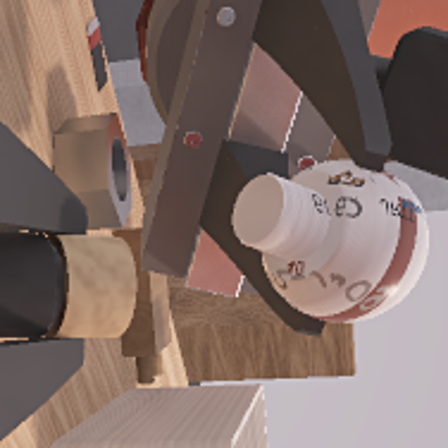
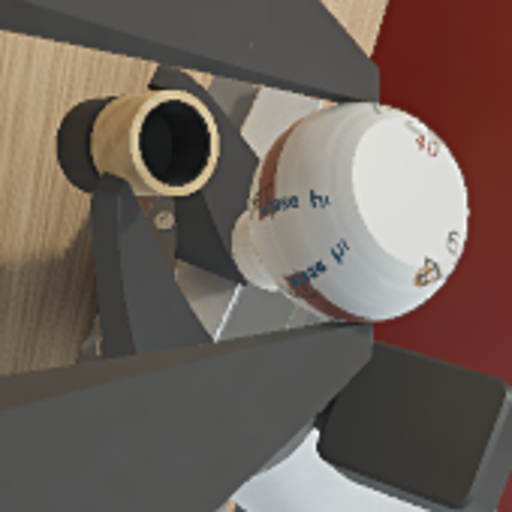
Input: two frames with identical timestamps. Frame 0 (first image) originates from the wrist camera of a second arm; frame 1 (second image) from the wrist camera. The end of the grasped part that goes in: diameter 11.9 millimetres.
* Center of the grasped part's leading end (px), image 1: (257, 209)
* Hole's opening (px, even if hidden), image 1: (114, 287)
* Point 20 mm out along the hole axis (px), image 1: (223, 289)
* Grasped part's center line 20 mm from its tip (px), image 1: (342, 241)
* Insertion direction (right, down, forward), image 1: [-0.93, -0.02, -0.37]
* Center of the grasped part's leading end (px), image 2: (265, 249)
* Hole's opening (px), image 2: (175, 143)
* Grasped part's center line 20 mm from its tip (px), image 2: (357, 213)
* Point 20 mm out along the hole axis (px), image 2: (258, 139)
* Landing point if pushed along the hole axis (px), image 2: (179, 243)
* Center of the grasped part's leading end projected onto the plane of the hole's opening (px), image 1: (138, 201)

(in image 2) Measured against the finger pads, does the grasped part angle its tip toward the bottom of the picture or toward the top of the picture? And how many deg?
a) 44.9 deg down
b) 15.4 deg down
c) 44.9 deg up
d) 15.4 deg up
b

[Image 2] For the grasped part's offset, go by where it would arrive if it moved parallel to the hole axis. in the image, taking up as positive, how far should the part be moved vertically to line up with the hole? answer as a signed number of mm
+15 mm

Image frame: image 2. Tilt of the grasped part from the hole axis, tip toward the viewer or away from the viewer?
Away

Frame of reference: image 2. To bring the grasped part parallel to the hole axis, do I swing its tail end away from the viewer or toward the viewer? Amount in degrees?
2.4 deg away

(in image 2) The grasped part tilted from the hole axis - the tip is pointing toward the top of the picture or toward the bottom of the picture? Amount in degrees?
15.4 deg down

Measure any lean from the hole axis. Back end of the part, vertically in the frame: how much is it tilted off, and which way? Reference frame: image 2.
15.4°, up

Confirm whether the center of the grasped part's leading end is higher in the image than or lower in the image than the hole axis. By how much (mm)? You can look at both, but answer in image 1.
13 mm higher

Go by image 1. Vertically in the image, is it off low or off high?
High
